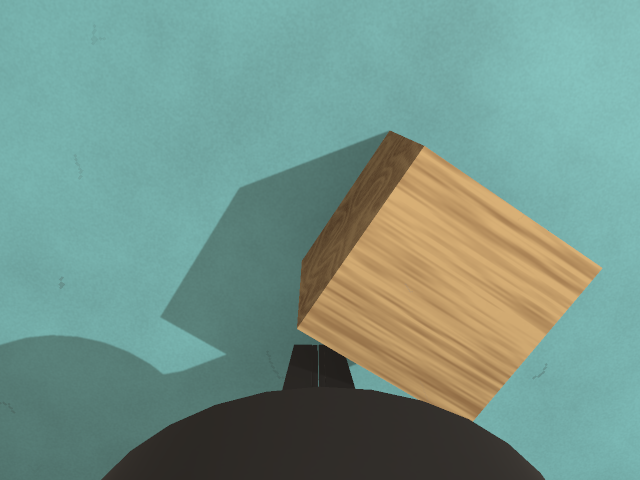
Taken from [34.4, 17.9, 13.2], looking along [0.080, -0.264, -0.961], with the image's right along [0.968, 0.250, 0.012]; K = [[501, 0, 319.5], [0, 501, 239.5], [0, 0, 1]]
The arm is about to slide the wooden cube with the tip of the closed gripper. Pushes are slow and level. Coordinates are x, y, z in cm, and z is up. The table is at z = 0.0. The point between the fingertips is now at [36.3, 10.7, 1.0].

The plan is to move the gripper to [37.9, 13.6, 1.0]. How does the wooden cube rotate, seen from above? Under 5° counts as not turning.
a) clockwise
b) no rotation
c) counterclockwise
c
